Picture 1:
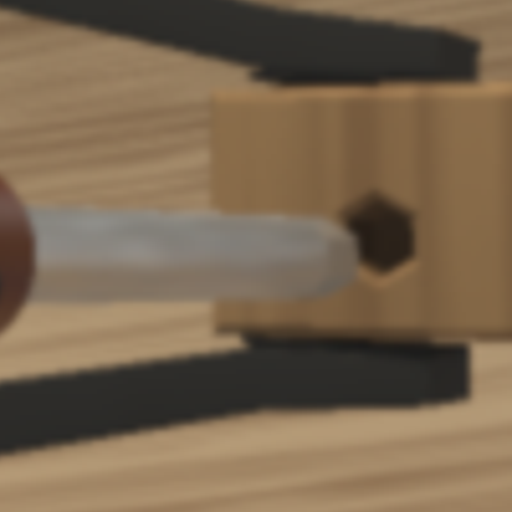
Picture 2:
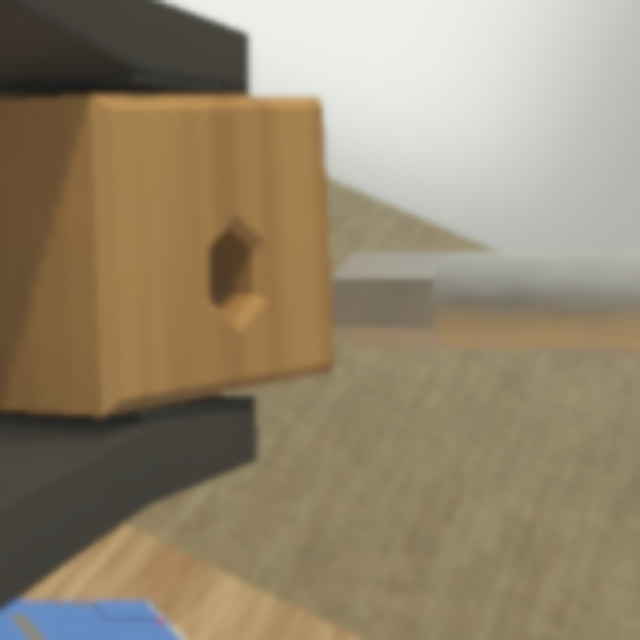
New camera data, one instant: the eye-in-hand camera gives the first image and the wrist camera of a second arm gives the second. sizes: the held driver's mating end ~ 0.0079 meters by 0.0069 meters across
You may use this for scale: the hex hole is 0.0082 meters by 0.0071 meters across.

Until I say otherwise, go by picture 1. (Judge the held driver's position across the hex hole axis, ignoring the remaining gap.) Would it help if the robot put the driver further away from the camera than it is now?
No
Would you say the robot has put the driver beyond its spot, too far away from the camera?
Yes
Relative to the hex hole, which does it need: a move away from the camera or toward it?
toward
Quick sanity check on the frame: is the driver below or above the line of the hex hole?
Below
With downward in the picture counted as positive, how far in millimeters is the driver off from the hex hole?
+2.0 mm
